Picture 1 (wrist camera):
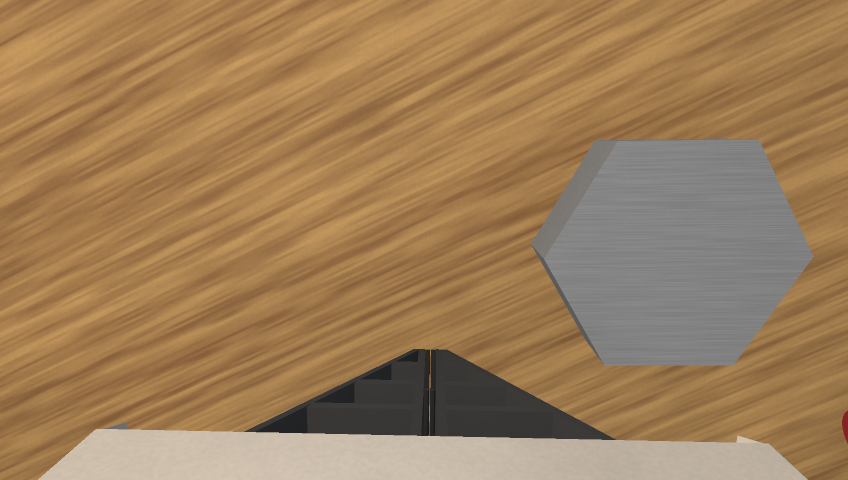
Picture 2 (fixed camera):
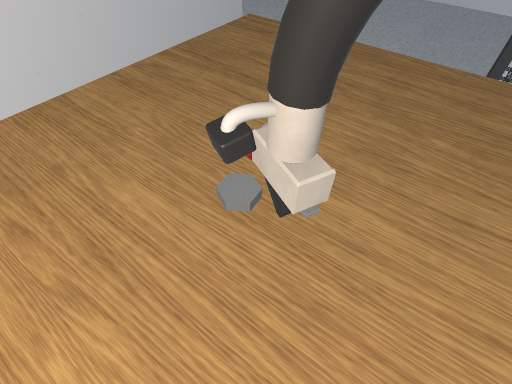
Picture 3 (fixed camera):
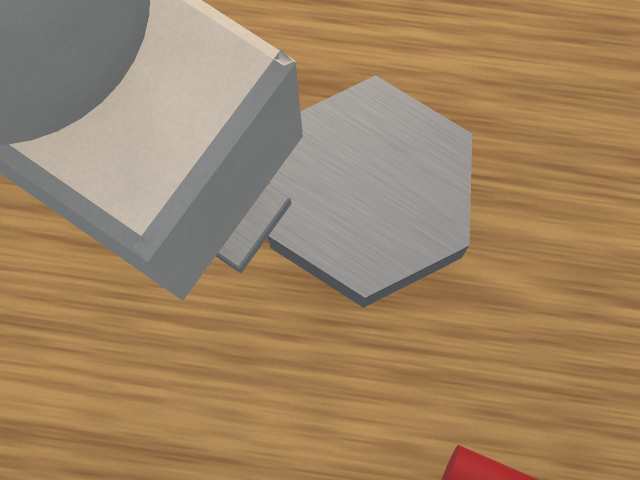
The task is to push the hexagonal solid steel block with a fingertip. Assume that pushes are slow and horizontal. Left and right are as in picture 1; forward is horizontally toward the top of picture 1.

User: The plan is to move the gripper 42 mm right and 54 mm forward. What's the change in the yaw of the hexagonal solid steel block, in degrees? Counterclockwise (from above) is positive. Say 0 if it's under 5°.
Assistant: -42

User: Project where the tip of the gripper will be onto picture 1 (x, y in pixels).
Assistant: (592, 181)
